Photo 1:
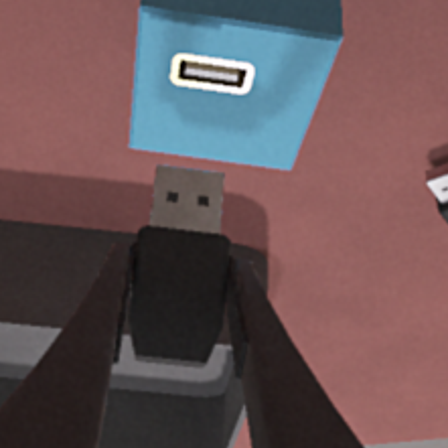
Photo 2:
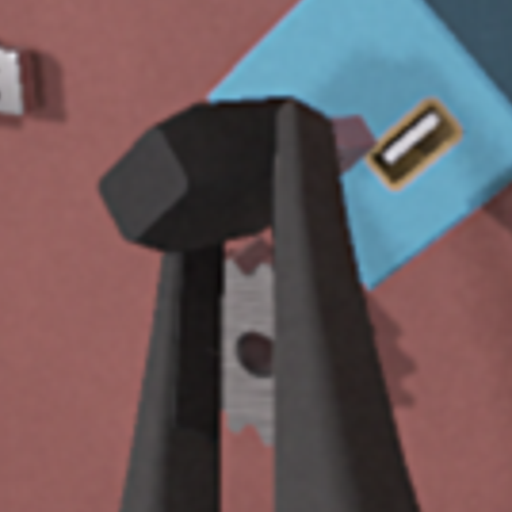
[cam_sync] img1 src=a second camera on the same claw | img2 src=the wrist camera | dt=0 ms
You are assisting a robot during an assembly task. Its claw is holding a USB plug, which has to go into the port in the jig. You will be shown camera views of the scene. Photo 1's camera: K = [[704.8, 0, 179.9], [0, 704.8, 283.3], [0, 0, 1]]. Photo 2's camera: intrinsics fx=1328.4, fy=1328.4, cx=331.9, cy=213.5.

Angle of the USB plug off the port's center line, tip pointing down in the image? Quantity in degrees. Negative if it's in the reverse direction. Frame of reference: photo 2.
11
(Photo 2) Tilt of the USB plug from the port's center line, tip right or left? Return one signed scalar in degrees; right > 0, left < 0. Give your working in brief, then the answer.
Tip at [338, 157]
30 mm back along its center line: [164, 182]
If it were straight, that would be at [214, 248]
The difference has a component of 55.1 px left
At about 8.61 px/mm, that's 55.1 / 8.61 = 6.4 mm
Its back end leans asin(6.4 / 30) = 12° that way, so its tip points right
Answer: 12
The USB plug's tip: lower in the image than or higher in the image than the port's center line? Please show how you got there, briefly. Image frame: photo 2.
Tip at [338, 157], port at [412, 144]
Gap along the axis ≈ 20.0 mm
Pushed straight in, it lands at [401, 110]
Its miss has a component of 32.6 px up in the image
Scale that way ≈ 7.12 px/mm
Offset = 32.6 / 7.12 = 4.6 mm
Answer: Higher
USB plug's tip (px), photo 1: [189, 172]
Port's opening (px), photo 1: [212, 74]
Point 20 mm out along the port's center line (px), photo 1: [204, 158]
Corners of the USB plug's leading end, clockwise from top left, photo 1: [156, 163], [225, 172], [221, 181], [155, 173]
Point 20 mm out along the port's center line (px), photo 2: [351, 194]
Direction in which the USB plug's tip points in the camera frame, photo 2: [0.60, -0.12, 0.79]
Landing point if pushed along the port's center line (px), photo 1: [197, 90]
